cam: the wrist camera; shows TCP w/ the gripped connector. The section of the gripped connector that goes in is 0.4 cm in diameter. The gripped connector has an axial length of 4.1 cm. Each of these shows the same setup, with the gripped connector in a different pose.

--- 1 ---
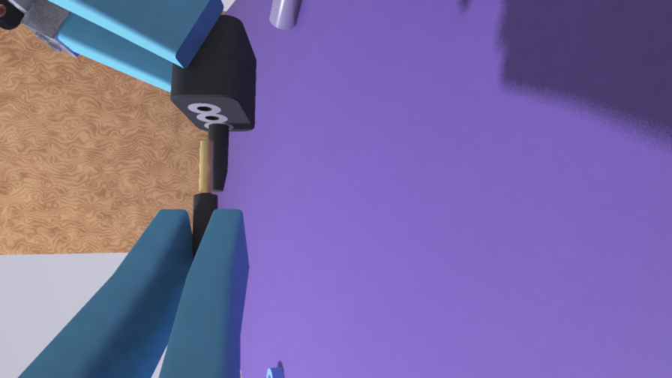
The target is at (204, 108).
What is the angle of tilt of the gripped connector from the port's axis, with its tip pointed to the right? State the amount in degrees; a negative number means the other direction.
-1

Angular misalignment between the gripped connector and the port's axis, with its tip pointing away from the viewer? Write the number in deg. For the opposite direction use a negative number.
6

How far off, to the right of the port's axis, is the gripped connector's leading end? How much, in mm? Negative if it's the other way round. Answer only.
1.1

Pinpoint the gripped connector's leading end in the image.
(206, 140)

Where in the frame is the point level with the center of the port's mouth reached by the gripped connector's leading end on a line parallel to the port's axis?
(208, 110)

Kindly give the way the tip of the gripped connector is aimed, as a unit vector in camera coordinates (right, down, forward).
[-0.06, -0.96, 0.26]

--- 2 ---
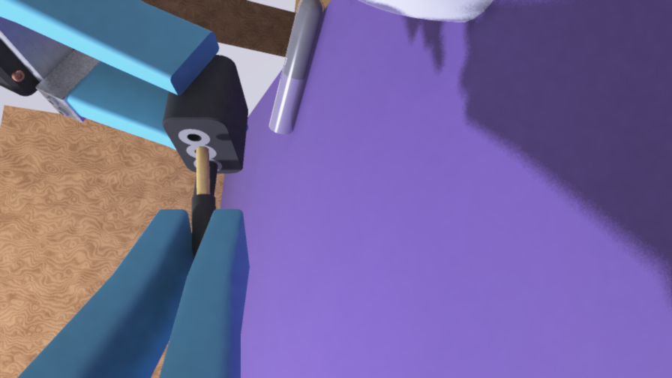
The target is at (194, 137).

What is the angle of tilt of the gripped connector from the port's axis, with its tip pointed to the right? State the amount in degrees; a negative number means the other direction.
-8

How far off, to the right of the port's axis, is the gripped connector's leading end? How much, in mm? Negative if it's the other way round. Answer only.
3.0

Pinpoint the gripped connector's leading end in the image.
(202, 148)

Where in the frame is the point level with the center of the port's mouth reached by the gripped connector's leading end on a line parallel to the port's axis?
(204, 137)

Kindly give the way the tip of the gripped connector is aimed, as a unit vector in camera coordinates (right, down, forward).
[-0.14, -0.90, 0.42]

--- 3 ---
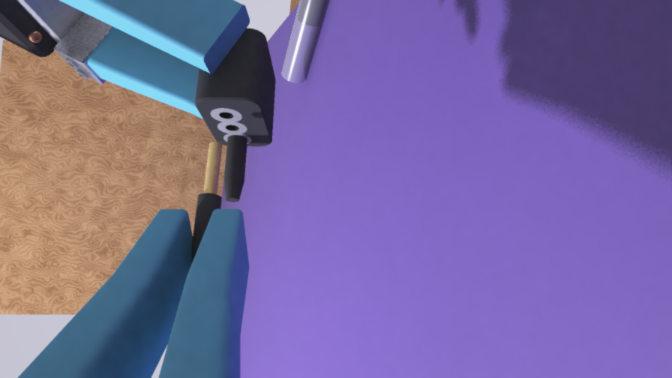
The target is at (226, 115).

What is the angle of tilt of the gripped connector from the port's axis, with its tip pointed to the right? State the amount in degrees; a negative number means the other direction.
1

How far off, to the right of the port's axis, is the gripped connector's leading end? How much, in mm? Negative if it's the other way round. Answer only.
-2.3

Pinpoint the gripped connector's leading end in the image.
(216, 142)

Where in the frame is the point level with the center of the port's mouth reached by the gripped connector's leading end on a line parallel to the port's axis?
(218, 115)

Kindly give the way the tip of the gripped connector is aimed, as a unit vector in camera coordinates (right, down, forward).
[0.02, -0.95, 0.33]

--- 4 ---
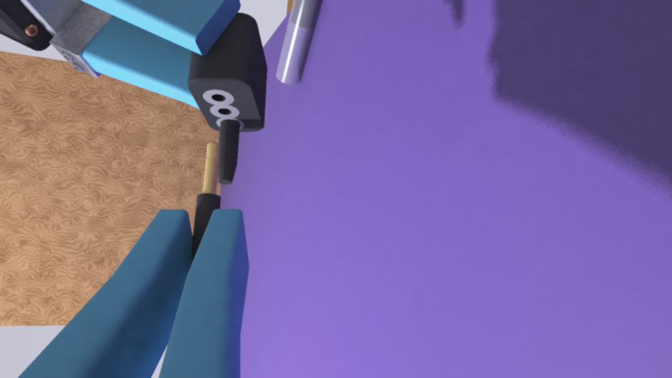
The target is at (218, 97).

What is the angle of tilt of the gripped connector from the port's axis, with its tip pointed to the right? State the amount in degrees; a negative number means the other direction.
0

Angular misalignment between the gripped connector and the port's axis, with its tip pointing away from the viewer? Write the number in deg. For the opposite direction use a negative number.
0

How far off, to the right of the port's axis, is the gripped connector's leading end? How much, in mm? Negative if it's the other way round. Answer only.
0.0

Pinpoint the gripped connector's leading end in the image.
(214, 143)

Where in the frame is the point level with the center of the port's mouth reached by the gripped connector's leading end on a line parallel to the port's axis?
(218, 97)

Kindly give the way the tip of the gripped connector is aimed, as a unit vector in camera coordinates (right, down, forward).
[-0.01, -0.94, 0.35]
